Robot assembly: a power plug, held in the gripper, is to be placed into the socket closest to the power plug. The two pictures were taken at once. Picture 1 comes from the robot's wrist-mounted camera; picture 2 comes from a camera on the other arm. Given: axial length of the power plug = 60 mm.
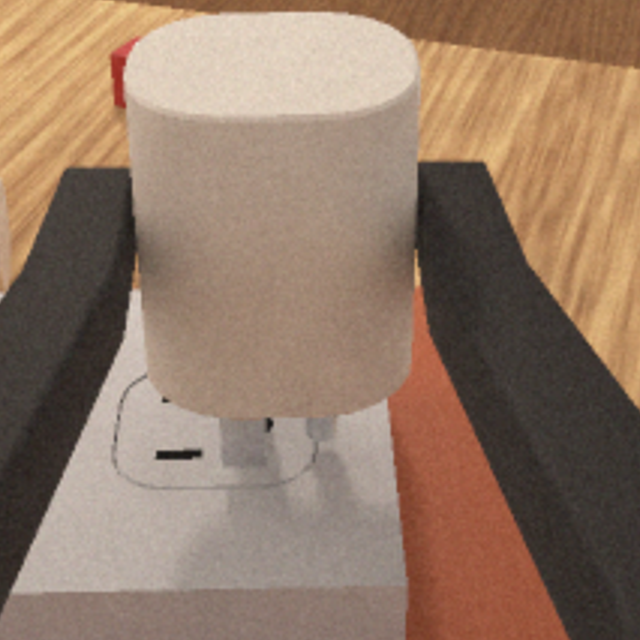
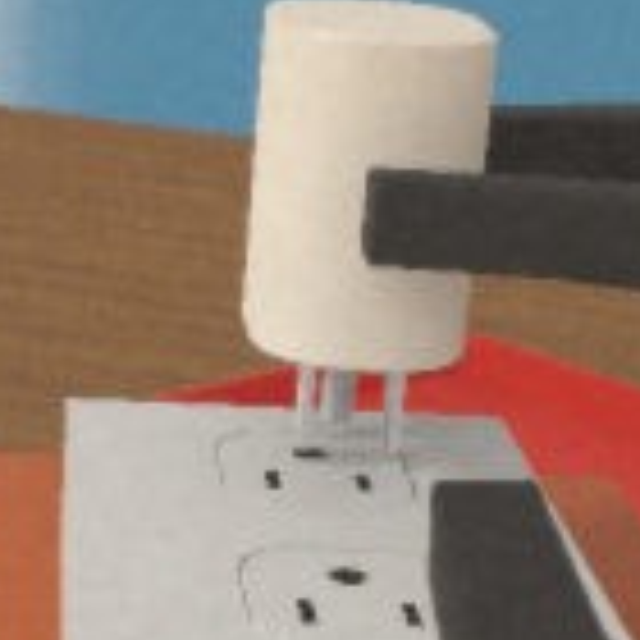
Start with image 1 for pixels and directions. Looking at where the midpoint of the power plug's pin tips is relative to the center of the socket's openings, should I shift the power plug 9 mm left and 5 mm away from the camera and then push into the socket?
Yes. It's already straight, so go ahead.
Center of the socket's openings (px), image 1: [216, 424]
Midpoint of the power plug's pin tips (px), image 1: [280, 434]
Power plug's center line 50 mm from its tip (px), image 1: [273, 131]
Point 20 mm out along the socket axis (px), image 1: [210, 314]
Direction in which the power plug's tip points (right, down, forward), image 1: [0.01, 0.88, 0.47]
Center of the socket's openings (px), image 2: [314, 468]
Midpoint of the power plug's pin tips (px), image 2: [340, 433]
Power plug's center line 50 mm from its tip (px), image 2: [373, 92]
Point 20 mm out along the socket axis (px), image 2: [326, 333]
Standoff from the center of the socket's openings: 2 mm
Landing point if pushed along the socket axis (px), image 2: [339, 446]
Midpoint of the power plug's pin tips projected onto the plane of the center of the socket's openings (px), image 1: [281, 445]

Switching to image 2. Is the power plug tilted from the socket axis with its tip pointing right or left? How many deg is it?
0.0 deg

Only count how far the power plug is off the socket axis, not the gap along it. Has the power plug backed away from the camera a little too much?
Yes

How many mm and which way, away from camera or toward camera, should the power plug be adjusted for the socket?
10 mm toward the camera.
